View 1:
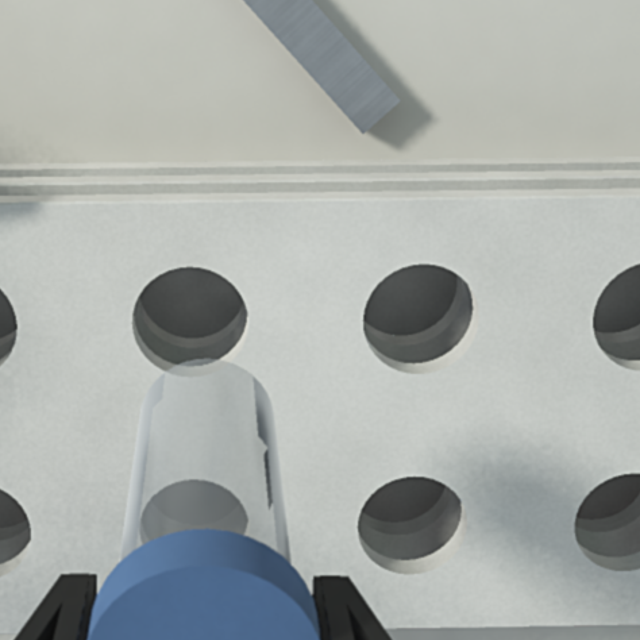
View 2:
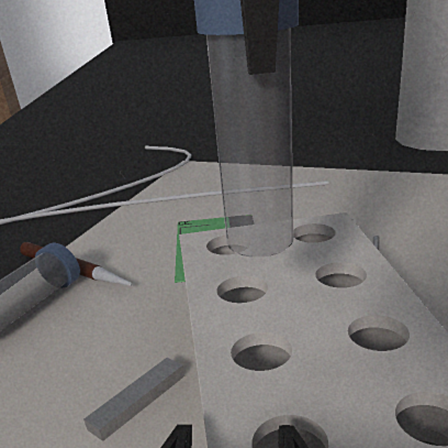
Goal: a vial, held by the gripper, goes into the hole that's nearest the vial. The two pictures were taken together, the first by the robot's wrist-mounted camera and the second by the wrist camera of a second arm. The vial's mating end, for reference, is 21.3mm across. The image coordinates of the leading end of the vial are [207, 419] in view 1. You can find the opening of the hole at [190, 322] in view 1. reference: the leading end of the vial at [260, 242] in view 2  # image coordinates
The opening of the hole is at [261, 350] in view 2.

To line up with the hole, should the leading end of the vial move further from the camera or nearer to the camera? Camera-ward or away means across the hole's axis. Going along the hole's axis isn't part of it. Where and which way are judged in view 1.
Nearer
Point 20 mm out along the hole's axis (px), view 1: [188, 359]
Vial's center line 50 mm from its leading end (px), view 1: [205, 583]
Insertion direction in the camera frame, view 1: [-0.01, -0.32, 0.95]
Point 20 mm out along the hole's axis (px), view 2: [258, 304]
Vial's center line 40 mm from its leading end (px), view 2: [252, 111]
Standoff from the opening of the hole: 40.8 mm
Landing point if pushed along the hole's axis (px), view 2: [266, 344]
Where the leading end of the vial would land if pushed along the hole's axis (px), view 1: [208, 334]
